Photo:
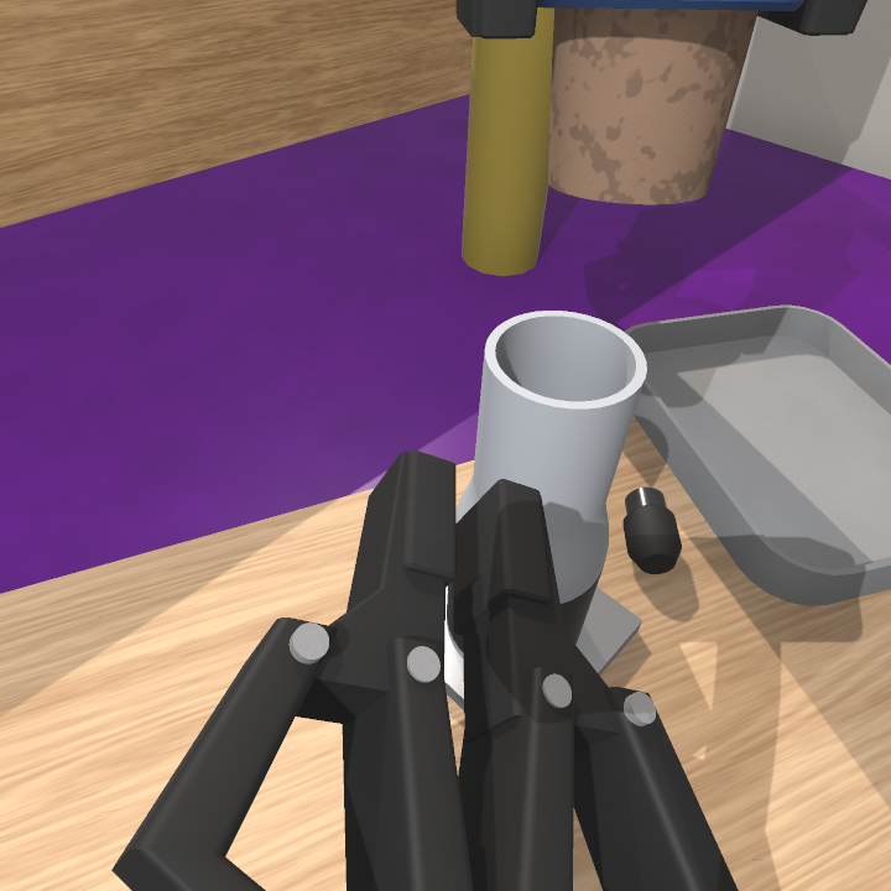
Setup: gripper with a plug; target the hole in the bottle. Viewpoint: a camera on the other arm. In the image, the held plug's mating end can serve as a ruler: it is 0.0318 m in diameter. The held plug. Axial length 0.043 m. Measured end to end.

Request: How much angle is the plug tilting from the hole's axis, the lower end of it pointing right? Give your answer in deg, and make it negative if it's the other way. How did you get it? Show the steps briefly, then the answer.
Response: Lower end at (625, 185)
20 mm back along its center line: (645, 62)
If it were straight, that would be at (653, 66)
The difference has a component of 8.3 px left
At about 6.05 px/mm, that's 8.3 / 6.05 = 1.4 mm
Its top leans asin(1.4 / 20) = 4° that way, so its lower end points right
=> 4
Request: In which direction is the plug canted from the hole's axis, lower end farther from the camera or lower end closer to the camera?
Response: closer
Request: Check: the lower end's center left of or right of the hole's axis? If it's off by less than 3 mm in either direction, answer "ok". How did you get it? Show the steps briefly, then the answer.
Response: Lower end at (625, 185), hole at (565, 355)
Gap along the axis ≈ 40.5 mm
Pushed straight in, it lands at (586, 358)
Its miss has a component of 21.0 px right
Scale that way ≈ 4.37 px/mm
Offset = 21.0 / 4.37 = 4.8 mm
=> right
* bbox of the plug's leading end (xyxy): [548, 169, 706, 204]
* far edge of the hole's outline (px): (574, 317)
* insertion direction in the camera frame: [-0.03, 0.71, 0.70]
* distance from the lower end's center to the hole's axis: 4.8 mm
